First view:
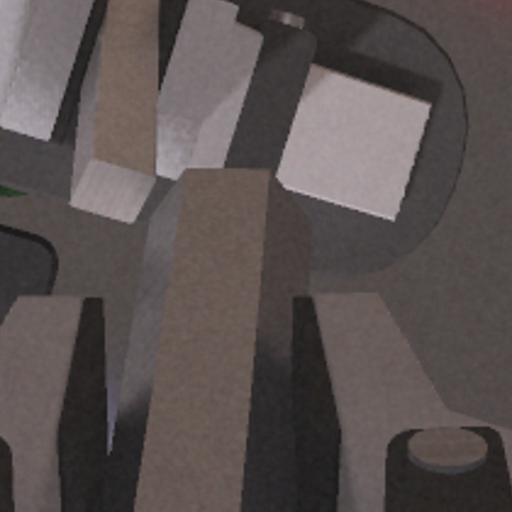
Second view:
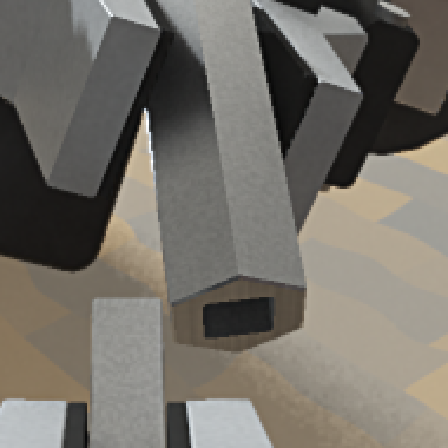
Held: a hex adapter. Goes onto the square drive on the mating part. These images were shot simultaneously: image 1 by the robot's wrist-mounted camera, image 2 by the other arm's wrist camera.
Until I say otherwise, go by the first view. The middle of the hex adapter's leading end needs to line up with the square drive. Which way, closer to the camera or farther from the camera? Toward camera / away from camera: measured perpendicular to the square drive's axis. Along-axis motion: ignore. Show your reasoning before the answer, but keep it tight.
The first view: leading end at [231, 217], square drive at [112, 191]
The second view: leading end at [238, 318], square drive at [127, 318]
Let g be the gap along the axis, d the offset away from the first view's camera, and s the offset to the right in the first view
s ≈ 10.8 mm
In the first view it looks 1.6 mm out along the axis: 0.68 g + 0.73 d - 0.05 s = 1.6
In the second view it looks 0.0 mm out along the axis: 0.83 g + 0.52 d - 0.2 s = 0.0
Solving: g = 1.8 mm, d = 1.2 mm
=> closer

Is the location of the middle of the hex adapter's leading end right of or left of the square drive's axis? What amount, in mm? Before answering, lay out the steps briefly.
Leading end at [231, 217], square drive at [112, 191]
Gap along the axis ≈ 1.8 mm
Pushed straight on, it lands at [230, 203]
Its miss has a component of 118.2 px right
Scale that way ≈ 10.93 px/mm
Offset = 118.2 / 10.93 = 10.8 mm
=> 10.8 mm right

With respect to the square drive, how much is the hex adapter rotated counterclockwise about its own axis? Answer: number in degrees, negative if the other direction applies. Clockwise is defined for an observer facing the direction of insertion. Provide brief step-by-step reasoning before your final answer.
Across its leading end, its midline runs from [168, 190] to [292, 242]
Matched to the square drive, that would run from [166, 193] to [294, 239]
So it's rolled about 4° clockwise
=> -4

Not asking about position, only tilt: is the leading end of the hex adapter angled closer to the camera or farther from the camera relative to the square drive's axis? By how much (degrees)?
2 deg closer

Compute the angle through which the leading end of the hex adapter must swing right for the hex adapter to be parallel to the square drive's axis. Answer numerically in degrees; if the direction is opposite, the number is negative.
-6

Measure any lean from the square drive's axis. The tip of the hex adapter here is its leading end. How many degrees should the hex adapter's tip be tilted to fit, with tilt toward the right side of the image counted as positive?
-6°

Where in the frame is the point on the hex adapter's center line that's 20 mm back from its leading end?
[211, 393]

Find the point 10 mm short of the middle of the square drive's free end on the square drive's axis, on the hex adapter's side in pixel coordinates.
[107, 271]

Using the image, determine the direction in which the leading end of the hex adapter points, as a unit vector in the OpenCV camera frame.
[0.12, -0.62, 0.78]

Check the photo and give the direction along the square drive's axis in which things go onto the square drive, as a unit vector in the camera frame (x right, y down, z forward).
[0.02, -0.59, 0.80]

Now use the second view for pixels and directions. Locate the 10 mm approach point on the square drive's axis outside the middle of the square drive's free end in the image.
[126, 232]

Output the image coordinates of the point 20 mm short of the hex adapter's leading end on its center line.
[212, 150]

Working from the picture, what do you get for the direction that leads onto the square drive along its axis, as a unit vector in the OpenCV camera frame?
[-0.01, 0.75, -0.66]

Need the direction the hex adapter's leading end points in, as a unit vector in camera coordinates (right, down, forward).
[0.07, 0.79, -0.60]

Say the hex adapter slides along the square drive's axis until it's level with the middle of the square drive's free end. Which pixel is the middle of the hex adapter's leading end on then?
[239, 334]
